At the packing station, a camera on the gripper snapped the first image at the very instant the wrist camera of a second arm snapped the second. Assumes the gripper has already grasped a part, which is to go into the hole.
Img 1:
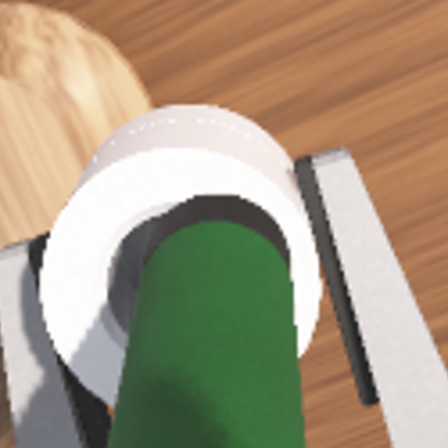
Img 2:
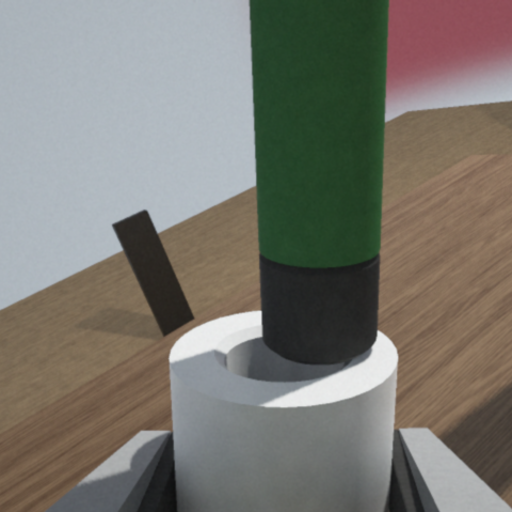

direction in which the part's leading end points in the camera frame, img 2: [0.00, 0.94, 0.33]
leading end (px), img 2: [319, 339]
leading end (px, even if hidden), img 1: [218, 262]
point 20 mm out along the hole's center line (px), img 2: [285, 198]
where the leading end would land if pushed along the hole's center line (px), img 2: [319, 344]
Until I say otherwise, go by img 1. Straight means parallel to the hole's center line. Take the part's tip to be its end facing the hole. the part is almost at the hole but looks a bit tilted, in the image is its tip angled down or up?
its tip is angled up.
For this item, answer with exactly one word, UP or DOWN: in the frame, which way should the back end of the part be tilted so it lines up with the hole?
UP
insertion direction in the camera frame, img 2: [-0.02, 0.96, 0.26]
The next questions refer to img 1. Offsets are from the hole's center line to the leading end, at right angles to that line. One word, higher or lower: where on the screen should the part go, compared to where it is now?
lower
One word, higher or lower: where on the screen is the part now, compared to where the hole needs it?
higher
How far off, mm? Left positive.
-4 mm
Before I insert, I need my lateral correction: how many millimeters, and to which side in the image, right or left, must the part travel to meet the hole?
4 mm, left
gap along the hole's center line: 1 mm
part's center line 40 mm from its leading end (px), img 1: [210, 388]
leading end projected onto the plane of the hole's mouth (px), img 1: [218, 261]
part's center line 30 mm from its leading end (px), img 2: [319, 109]
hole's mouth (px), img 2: [284, 349]
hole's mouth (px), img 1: [180, 288]
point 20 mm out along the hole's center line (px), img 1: [173, 331]
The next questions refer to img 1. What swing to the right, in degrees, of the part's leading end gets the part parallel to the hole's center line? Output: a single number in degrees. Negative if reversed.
-0.1
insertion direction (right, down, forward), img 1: [0.01, -0.22, 0.97]
